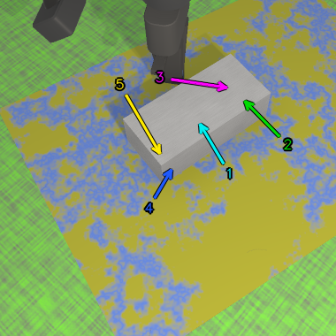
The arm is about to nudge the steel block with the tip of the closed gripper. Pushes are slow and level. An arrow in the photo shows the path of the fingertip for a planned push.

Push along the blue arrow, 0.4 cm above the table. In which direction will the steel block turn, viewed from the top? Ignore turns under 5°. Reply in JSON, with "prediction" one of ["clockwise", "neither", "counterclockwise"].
{"prediction": "neither"}

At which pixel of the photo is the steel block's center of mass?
(198, 116)

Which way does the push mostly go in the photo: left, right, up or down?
up

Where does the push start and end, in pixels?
From (155, 197) to (170, 170)
